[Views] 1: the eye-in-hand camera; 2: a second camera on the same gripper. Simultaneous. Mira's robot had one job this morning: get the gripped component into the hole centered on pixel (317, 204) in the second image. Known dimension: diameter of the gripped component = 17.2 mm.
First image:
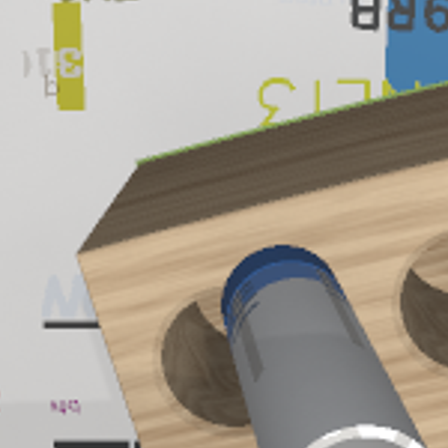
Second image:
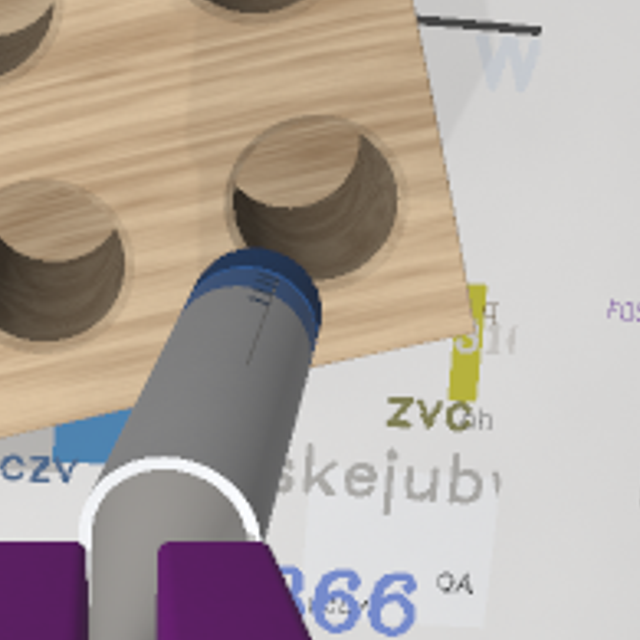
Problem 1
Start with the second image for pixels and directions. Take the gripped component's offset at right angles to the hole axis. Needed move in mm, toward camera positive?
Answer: 8.9 mm

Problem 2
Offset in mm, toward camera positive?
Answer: -8.9 mm

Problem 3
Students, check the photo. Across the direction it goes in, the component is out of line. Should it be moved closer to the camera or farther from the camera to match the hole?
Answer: Closer

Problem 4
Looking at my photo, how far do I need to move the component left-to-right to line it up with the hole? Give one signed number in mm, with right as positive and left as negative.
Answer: +11.7 mm

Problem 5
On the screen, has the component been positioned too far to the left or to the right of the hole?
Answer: It has been positioned too far to the left.

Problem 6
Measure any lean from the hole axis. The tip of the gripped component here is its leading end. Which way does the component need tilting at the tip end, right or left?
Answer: Left

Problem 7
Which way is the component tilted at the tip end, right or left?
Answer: Right

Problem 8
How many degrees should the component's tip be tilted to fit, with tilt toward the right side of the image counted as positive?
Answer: -10.3°
